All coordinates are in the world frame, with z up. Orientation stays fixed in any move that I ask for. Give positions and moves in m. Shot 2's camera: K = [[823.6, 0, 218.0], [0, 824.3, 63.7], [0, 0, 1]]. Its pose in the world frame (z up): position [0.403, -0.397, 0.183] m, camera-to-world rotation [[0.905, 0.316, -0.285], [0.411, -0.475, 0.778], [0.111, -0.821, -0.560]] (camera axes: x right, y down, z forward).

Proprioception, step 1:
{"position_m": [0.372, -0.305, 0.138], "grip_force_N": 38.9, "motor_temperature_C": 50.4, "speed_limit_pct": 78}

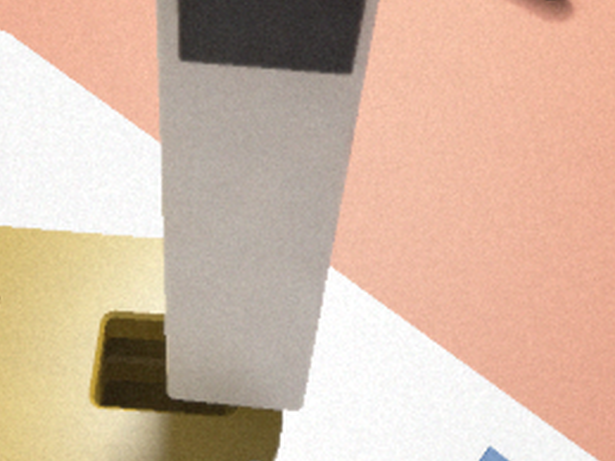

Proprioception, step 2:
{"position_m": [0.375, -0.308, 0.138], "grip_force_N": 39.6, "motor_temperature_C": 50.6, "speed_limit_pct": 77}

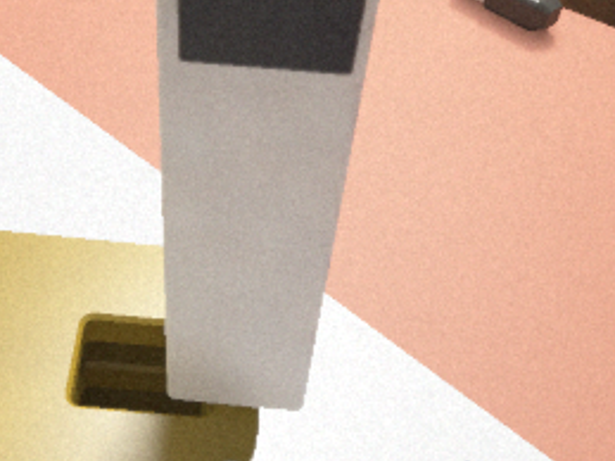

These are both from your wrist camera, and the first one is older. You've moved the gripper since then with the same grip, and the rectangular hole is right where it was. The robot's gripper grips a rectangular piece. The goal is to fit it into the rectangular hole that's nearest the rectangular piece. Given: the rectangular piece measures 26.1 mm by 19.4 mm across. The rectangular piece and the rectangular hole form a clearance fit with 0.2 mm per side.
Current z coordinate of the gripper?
0.138
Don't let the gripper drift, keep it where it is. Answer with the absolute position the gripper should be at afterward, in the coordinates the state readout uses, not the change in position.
[0.375, -0.308, 0.138]
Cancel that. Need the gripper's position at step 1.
[0.372, -0.305, 0.138]
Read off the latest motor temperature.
50.6 C
